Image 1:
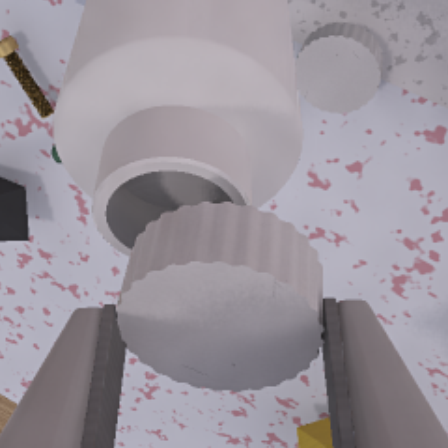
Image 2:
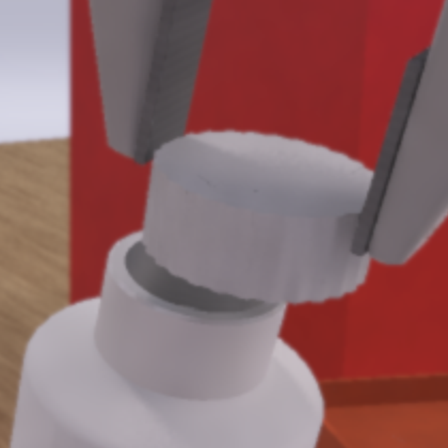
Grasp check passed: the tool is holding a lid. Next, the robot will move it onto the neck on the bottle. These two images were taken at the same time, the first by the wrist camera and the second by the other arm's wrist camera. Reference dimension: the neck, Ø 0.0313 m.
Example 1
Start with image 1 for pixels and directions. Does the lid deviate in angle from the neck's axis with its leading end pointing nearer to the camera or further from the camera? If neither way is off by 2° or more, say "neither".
Further

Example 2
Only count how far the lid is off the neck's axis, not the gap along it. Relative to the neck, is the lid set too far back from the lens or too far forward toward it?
Too far back from the lens, 3.2 mm.

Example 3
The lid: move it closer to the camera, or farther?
Closer

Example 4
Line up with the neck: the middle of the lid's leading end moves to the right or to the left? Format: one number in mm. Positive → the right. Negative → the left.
-10.7
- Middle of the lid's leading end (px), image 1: (225, 272)
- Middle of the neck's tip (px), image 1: (171, 218)
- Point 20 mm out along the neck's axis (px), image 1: (164, 303)
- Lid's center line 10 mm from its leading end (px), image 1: (220, 315)
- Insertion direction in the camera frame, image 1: [0.03, -0.70, 0.72]
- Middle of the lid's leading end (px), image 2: (253, 252)
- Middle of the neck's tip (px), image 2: (199, 271)
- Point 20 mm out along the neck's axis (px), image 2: (223, 166)
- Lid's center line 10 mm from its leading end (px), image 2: (264, 194)
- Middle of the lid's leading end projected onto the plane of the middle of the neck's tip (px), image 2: (239, 305)
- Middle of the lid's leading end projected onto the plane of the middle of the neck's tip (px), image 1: (225, 232)

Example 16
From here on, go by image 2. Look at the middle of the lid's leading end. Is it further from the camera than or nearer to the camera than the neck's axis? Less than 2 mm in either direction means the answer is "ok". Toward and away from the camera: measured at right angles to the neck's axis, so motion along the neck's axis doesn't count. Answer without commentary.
Nearer

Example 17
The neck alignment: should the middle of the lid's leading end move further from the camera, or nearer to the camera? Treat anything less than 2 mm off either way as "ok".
Further

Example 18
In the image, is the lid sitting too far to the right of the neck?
Yes

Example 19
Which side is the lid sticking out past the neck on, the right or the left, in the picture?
right
